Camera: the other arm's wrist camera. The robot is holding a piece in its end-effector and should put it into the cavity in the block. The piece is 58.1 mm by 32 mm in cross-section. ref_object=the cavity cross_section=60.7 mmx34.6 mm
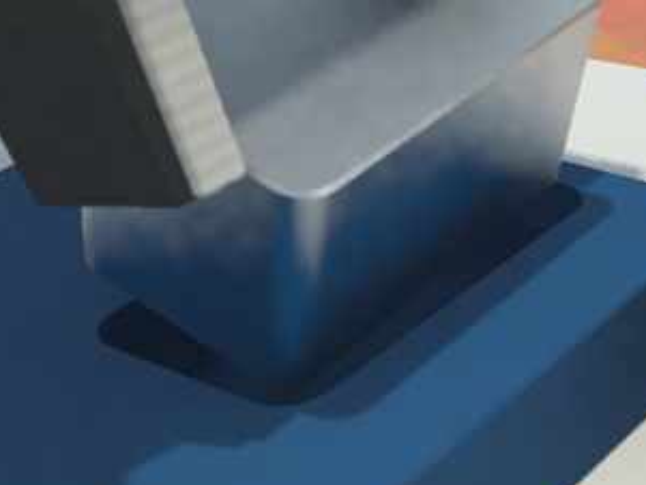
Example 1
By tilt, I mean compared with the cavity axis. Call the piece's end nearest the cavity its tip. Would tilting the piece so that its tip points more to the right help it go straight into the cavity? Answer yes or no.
yes
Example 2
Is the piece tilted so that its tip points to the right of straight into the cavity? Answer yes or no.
no
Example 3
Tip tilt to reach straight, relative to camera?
15° toward the camera.
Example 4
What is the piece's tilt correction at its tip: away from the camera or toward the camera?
The tip needs 15° toward the camera.
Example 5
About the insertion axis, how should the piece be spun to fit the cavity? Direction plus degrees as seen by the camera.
CW 2°
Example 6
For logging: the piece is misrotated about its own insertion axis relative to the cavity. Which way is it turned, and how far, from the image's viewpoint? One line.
counterclockwise 2 degrees
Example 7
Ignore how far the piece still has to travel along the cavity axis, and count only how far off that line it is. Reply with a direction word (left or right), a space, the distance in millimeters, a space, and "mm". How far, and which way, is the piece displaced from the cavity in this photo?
left 1 mm
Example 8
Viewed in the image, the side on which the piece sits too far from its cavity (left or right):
Left
